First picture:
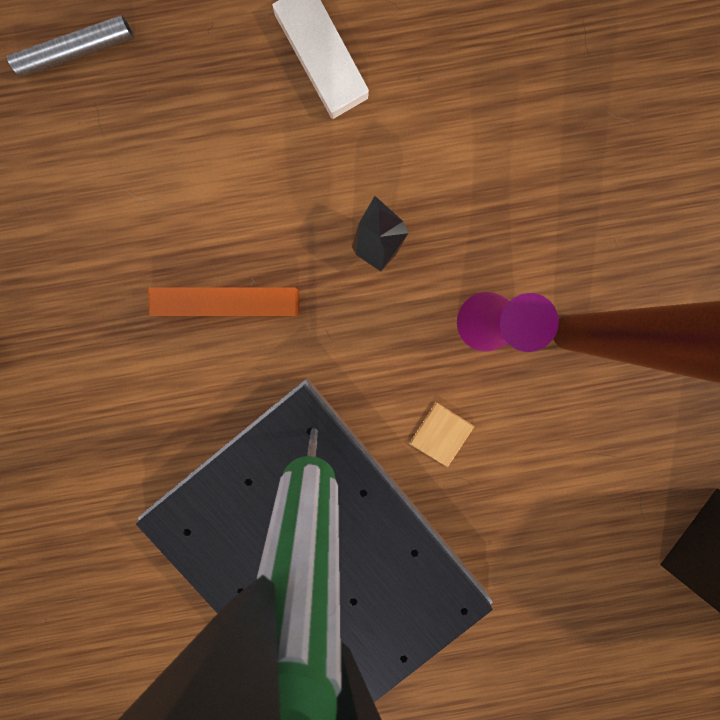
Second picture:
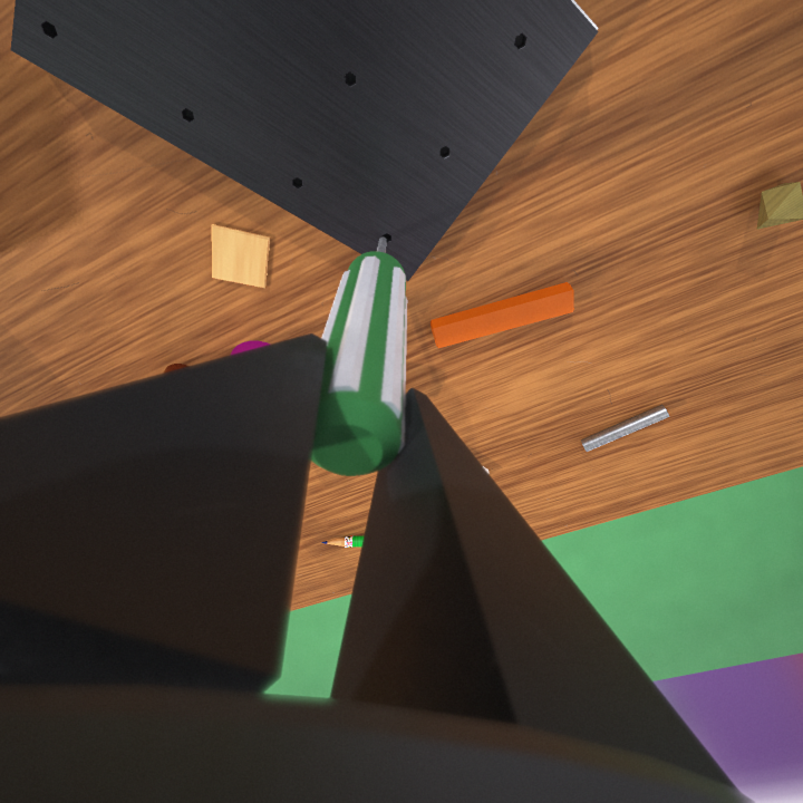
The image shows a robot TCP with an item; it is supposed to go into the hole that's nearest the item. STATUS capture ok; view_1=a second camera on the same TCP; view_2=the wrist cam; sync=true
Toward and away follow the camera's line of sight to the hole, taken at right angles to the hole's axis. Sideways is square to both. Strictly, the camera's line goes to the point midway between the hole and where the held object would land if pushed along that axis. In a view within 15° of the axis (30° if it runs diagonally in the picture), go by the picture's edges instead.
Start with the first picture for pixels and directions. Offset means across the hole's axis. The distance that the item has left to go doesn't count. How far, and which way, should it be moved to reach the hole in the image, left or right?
1.3 mm left
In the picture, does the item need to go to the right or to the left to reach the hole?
It needs to go to the left.
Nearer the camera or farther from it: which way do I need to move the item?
Farther from it.
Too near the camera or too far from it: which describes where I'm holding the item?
Too near the camera.
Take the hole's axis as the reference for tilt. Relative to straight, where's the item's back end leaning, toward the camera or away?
It's leaning away from the camera.
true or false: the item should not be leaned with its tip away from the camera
false
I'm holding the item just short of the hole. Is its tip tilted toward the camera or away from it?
Toward the camera.
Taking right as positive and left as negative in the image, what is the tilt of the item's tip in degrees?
-6°
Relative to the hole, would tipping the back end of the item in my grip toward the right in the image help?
No
